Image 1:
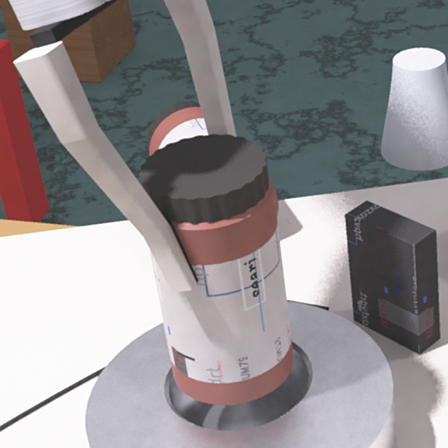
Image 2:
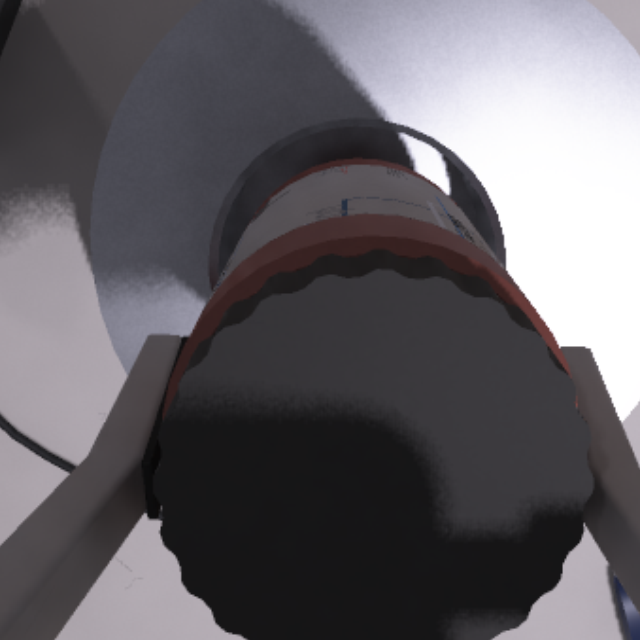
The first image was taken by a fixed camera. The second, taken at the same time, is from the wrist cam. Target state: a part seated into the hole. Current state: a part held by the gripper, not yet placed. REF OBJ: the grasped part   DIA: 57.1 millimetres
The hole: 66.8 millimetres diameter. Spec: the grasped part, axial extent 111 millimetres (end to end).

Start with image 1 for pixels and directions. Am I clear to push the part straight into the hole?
Yes. It's lined up and straight, so slide it straight in.
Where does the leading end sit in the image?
(234, 366)
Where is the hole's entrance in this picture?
(238, 378)
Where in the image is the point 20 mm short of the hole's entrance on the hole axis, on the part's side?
(233, 345)
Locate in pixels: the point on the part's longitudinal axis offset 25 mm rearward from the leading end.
(227, 324)
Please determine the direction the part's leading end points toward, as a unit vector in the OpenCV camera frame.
[0.08, 0.86, 0.51]
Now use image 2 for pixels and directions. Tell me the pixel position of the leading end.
(360, 280)
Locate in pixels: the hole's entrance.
(359, 268)
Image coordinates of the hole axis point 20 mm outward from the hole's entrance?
(361, 288)
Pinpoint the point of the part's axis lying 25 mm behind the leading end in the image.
(362, 308)
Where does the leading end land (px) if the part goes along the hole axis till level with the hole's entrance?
(359, 274)
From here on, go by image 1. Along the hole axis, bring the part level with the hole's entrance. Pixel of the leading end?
(235, 377)
